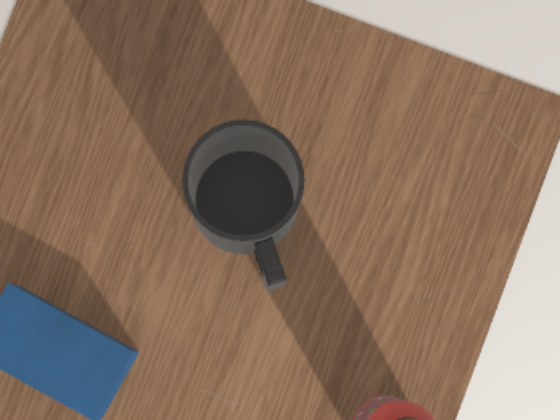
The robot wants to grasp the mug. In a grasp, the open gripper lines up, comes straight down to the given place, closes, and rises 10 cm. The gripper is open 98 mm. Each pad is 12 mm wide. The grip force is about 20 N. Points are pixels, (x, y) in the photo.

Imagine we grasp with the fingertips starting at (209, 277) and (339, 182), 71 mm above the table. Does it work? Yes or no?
Yes
